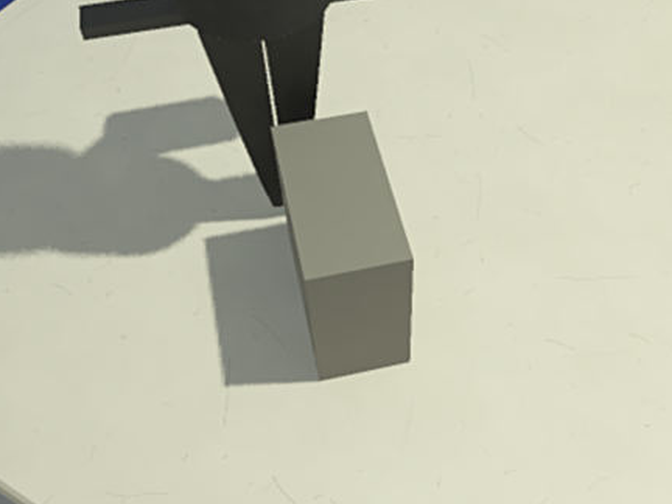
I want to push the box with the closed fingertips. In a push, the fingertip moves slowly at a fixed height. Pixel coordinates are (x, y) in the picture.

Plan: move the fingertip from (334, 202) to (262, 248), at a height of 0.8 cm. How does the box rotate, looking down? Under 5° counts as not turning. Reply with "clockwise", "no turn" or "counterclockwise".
counterclockwise
